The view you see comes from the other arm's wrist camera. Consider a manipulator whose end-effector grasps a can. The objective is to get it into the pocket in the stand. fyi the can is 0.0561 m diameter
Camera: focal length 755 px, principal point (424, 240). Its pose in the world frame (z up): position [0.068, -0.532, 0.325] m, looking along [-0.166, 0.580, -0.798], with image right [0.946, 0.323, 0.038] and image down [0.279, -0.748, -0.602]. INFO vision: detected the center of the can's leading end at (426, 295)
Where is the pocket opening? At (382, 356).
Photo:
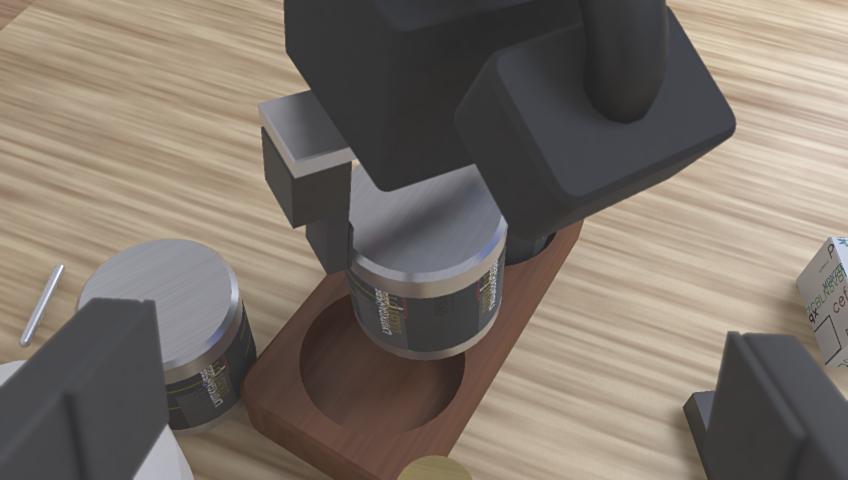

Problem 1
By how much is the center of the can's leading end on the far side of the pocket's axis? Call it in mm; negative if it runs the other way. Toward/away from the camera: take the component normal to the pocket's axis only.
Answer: 17.9
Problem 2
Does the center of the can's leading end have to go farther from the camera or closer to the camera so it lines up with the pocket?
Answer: closer
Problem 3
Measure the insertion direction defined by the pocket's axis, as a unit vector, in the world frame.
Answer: [0.00, 0.00, -1.00]
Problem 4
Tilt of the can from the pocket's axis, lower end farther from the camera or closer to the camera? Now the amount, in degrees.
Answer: 2° farther
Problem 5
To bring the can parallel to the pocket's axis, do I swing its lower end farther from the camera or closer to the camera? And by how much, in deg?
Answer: 2° closer
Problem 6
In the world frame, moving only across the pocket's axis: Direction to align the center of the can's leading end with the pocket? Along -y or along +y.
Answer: -y
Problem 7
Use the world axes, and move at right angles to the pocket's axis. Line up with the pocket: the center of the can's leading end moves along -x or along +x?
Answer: -x
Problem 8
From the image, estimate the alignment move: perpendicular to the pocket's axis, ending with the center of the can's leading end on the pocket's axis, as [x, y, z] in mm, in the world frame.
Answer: [-9.6, -22.0, 0.0]
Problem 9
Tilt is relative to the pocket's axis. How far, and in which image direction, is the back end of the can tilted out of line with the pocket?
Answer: 5° to the left
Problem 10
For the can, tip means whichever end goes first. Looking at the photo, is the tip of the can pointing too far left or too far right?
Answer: It's pointing too far right.
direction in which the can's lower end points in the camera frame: [0.04, 0.57, 0.82]
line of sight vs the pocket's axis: 28°
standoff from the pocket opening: 16.3 mm
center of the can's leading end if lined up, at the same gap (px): (382, 335)
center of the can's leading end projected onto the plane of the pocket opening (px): (425, 317)
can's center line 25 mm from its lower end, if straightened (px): (429, 256)
